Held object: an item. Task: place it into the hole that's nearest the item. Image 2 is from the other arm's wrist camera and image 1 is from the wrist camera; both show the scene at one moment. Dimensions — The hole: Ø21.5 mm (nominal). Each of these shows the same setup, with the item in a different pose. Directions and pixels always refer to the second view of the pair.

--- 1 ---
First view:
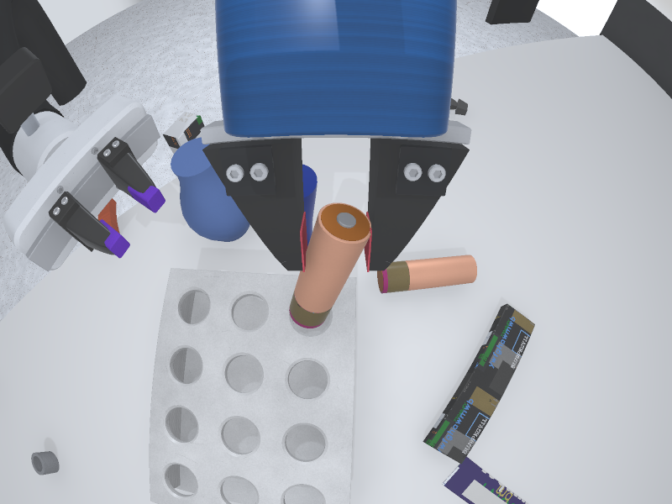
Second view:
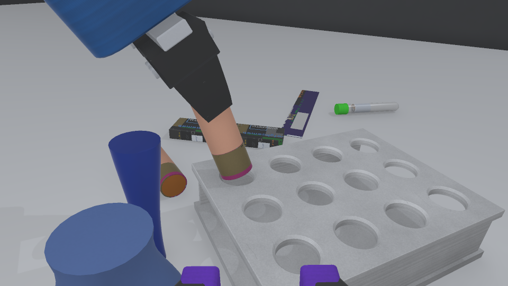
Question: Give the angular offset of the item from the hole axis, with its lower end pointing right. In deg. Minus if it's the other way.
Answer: 21
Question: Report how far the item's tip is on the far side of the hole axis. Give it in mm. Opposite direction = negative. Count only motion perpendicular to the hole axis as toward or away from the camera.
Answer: -2
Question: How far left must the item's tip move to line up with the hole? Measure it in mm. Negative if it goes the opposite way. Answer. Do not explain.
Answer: -1
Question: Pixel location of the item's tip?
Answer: [237, 171]
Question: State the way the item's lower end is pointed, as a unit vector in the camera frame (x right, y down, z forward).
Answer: [0.32, 0.88, 0.36]

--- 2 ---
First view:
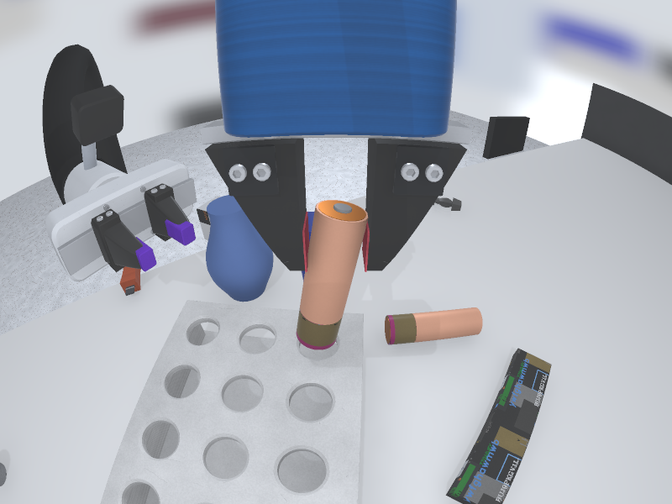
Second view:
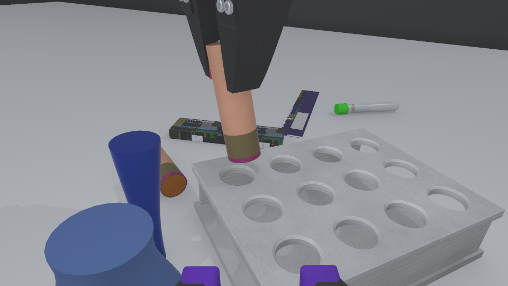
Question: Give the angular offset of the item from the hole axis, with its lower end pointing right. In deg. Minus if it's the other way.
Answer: 11
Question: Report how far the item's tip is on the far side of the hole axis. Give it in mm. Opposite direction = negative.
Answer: 2
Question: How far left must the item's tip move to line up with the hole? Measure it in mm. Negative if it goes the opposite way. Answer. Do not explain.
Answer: 4
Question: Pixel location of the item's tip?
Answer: [244, 156]
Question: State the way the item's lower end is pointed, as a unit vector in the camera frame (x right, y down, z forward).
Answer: [0.15, 0.92, 0.37]

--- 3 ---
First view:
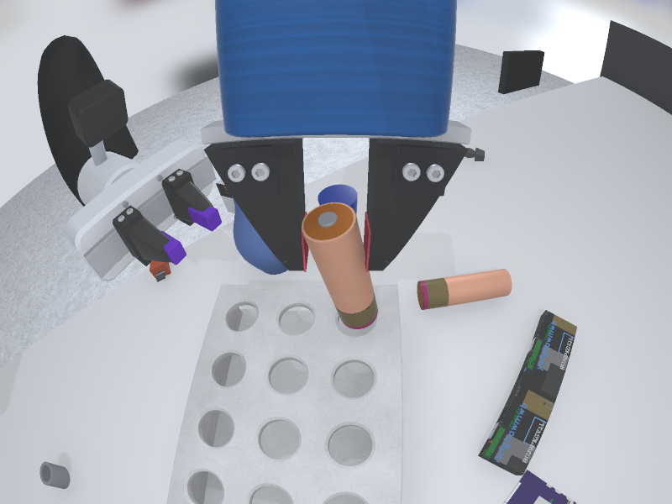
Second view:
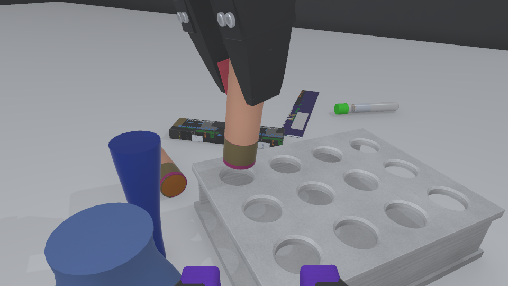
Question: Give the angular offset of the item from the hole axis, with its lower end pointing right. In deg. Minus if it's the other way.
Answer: -4
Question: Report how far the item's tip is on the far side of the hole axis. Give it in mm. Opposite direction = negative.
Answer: 3
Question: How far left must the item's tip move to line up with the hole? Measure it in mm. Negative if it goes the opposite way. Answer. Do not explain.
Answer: 1
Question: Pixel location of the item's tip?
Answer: [239, 160]
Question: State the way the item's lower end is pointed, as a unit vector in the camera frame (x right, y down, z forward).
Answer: [-0.11, 0.83, 0.55]

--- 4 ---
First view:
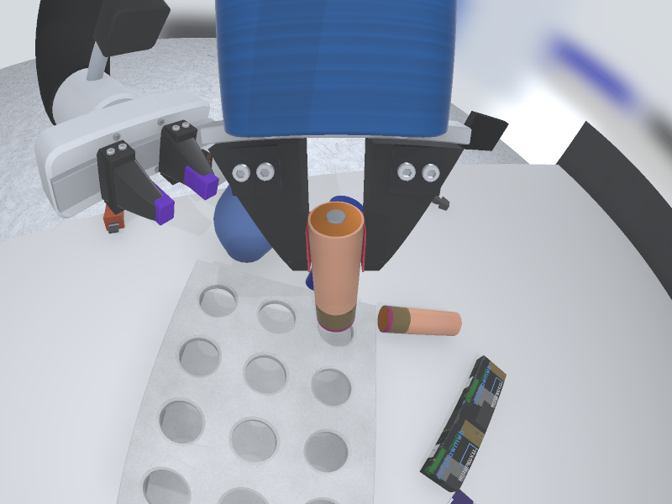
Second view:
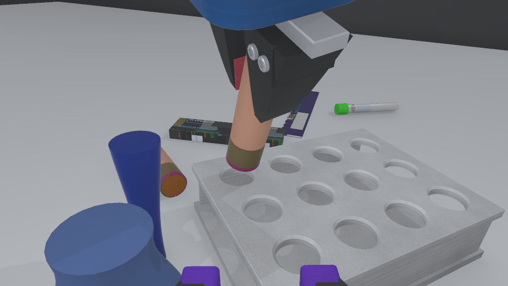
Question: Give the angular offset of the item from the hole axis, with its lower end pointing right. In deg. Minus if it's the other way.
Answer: -9
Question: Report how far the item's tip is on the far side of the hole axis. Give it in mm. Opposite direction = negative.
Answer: -5
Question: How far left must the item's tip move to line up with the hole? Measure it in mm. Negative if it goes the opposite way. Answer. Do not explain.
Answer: 3
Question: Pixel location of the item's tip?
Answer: [242, 159]
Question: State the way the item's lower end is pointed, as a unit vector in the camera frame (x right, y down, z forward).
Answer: [-0.19, 0.71, 0.67]
